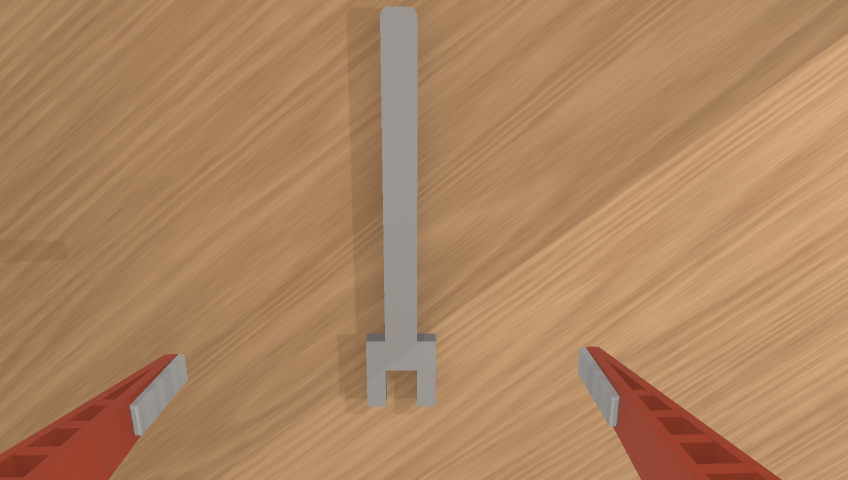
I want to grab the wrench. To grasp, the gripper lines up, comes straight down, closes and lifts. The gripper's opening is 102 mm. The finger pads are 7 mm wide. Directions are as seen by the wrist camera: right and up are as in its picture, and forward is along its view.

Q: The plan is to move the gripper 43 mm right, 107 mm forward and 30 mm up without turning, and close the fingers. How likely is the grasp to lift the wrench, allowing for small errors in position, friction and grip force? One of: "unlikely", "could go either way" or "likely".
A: could go either way

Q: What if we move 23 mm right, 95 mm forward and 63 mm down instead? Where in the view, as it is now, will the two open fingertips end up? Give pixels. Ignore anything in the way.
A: [336, 456] and [566, 451]

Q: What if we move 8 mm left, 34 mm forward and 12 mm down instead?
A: [209, 378] and [521, 372]

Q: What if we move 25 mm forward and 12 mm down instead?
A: [224, 384] and [553, 378]

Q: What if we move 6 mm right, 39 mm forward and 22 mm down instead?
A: [257, 403] and [561, 397]
